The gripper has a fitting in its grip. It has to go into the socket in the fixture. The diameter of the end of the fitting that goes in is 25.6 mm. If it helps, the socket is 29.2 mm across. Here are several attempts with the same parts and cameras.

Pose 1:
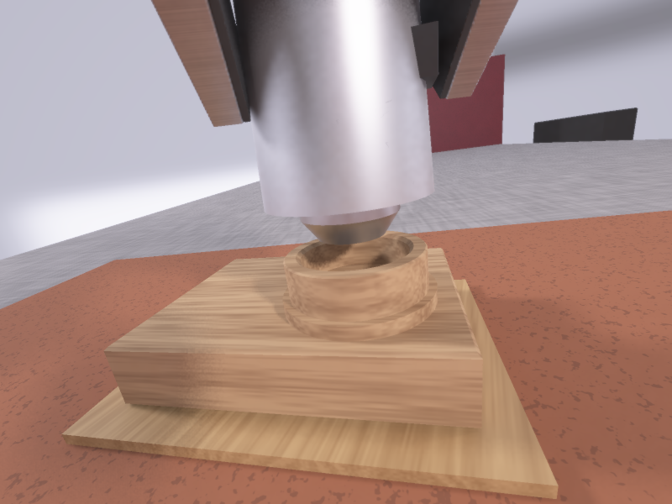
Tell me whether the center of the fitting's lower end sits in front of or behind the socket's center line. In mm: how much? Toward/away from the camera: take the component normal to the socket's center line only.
0.0 mm

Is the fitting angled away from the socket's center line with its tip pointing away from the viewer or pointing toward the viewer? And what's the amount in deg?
0°

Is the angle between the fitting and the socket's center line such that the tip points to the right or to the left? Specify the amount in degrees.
0°

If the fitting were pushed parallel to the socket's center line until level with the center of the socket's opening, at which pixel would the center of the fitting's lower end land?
(353, 249)

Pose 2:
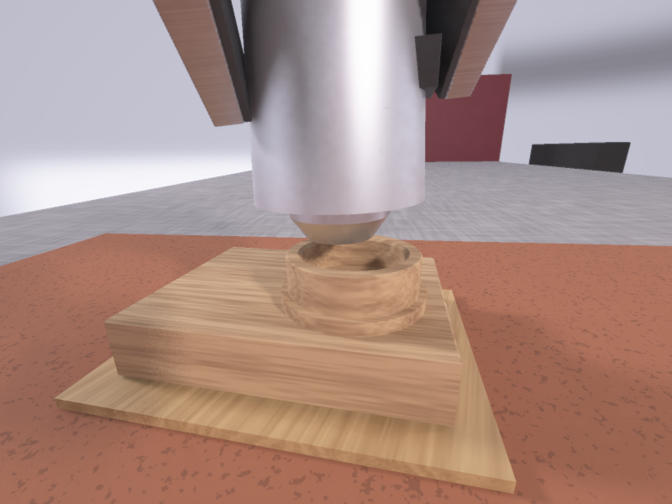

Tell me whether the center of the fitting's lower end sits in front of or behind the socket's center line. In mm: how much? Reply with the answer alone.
4.2 mm in front

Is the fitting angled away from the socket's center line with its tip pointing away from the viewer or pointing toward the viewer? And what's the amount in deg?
0°

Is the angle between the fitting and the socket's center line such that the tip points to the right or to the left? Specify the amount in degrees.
1° right

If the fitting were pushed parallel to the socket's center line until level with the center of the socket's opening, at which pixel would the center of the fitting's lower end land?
(340, 255)

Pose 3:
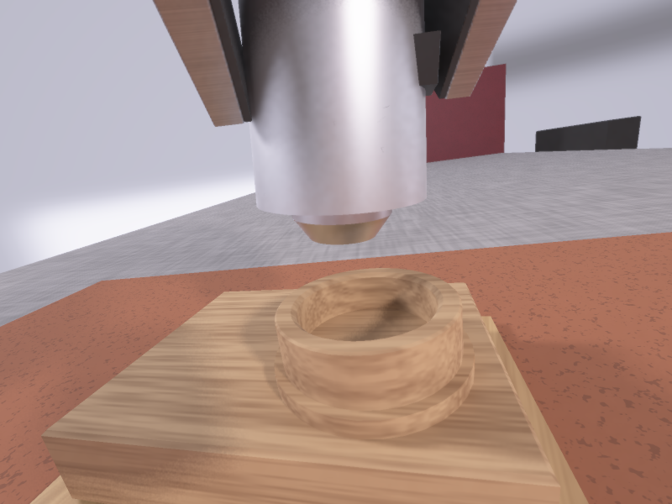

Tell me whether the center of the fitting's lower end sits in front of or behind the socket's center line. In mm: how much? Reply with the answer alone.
20.5 mm behind

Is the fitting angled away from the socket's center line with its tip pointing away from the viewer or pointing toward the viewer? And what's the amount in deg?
2° away

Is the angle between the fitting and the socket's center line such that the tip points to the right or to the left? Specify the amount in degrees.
4° left

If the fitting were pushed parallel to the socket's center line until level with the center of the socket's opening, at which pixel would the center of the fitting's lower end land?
(347, 268)

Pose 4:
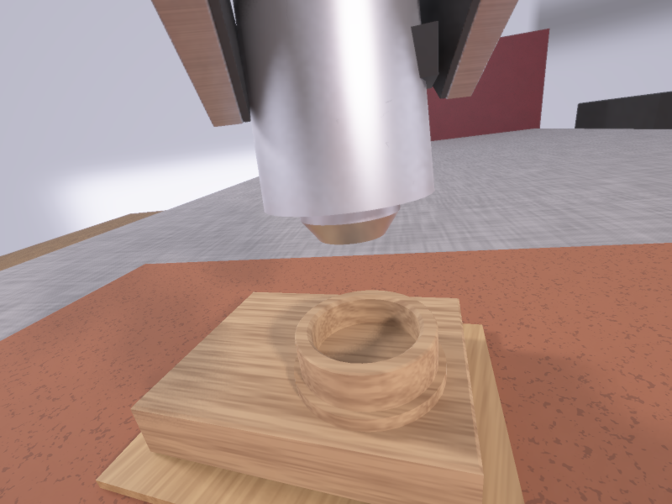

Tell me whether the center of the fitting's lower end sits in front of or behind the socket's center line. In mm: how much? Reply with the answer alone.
6.5 mm behind

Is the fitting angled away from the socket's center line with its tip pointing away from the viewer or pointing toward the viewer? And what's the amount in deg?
3° toward

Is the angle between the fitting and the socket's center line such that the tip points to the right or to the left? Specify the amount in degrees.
0°

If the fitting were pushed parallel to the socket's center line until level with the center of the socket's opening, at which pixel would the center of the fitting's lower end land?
(360, 310)

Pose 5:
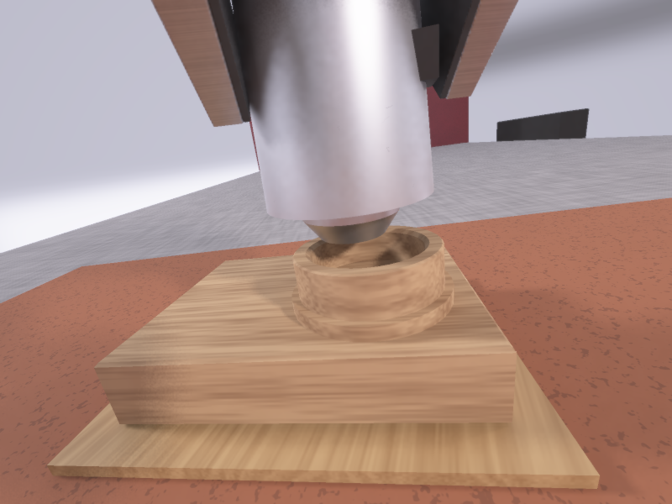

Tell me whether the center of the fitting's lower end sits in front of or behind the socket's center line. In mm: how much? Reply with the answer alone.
4.7 mm behind

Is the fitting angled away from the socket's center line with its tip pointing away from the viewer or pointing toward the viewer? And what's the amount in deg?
2° away

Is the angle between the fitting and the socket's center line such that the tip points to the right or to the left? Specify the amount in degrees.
0°

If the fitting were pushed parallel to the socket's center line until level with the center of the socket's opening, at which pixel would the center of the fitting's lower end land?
(354, 240)

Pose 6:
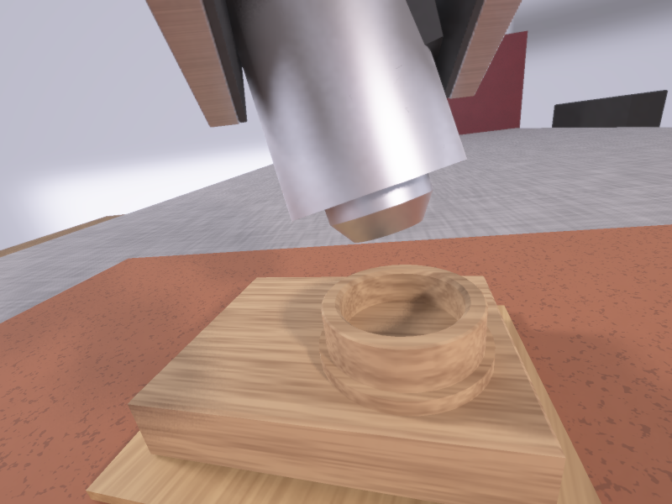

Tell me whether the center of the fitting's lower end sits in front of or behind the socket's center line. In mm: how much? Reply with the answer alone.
7.0 mm behind

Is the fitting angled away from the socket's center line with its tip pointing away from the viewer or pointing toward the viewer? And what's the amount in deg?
10° toward

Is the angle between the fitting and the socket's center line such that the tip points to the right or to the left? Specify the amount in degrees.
14° right

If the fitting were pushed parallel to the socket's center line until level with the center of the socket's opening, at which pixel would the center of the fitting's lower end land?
(390, 283)

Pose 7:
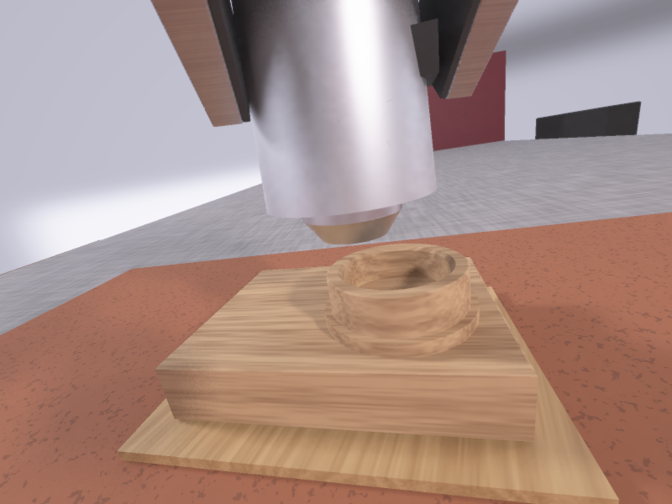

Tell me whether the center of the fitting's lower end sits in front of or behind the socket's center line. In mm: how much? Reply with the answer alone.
1.1 mm in front

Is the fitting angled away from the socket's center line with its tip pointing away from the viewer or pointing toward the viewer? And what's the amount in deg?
0°

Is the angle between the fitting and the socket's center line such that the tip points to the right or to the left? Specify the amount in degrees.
0°

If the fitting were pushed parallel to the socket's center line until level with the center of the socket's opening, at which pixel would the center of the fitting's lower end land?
(359, 270)

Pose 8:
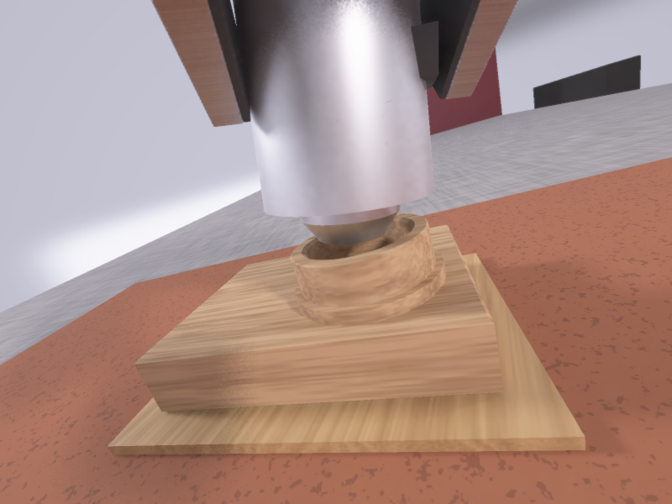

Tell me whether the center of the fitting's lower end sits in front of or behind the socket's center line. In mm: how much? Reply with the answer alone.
2.5 mm in front

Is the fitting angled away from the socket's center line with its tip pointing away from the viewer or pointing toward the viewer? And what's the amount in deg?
0°

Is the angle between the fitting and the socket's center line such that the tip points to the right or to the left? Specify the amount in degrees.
8° left

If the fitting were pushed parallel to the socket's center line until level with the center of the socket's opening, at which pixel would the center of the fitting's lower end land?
(353, 239)
